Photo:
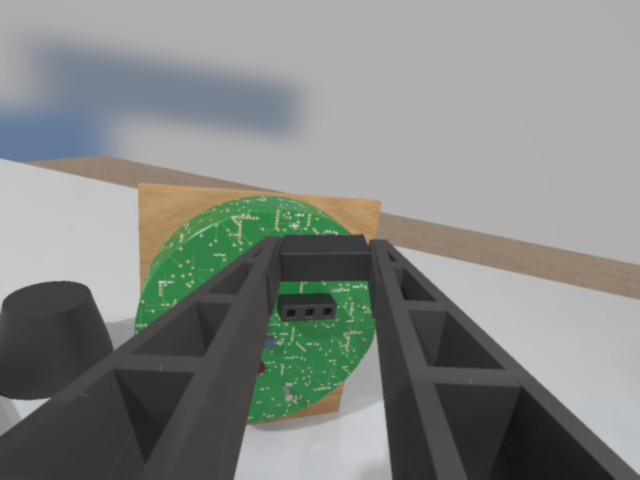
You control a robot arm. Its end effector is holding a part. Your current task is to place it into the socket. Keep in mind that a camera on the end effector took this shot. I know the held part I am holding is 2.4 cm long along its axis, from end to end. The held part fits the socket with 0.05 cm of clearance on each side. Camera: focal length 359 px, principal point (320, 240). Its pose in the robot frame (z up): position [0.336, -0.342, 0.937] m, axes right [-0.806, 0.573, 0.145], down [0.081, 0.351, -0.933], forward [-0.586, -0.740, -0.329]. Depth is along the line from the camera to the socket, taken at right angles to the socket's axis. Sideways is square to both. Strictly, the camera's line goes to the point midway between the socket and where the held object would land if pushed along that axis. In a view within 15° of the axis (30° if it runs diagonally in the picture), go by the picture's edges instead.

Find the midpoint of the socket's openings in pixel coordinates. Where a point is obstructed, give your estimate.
(310, 313)

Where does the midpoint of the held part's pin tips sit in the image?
(322, 237)

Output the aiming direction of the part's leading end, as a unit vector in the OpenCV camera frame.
[-0.03, -0.36, 0.93]

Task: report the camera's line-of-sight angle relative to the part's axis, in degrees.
21

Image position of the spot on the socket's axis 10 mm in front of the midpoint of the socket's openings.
(317, 327)

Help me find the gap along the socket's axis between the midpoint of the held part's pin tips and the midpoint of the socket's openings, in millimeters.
14

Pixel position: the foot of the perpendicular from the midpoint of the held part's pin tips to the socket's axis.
(320, 332)

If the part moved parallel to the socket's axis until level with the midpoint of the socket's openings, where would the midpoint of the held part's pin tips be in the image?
(311, 224)

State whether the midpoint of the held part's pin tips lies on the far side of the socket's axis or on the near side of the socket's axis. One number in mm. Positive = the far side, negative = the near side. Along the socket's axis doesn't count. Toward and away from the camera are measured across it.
-34

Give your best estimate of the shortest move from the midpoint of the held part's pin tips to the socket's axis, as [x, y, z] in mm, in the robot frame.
[-5.0, 1.5, -38.7]

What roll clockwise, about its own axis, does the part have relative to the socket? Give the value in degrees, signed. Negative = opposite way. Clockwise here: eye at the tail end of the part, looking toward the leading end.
-8

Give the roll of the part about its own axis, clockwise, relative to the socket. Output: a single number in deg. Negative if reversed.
-8

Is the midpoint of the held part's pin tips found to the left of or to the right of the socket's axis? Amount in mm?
20 mm right

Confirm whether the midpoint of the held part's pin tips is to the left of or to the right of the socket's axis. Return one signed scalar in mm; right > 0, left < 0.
20

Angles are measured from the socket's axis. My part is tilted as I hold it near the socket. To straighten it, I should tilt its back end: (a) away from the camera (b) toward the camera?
a

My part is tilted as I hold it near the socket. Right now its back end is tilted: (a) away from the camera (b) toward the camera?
b

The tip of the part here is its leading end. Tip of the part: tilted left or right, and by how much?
Right by 14°

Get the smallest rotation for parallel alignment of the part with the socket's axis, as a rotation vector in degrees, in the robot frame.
[2, 0, 16]

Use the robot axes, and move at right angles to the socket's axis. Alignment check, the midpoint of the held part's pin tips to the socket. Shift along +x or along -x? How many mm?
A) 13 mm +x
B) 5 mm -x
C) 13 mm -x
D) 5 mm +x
B

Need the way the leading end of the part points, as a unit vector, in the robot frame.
[-0.55, -0.84, 0.03]

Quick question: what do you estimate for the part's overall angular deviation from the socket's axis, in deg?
16
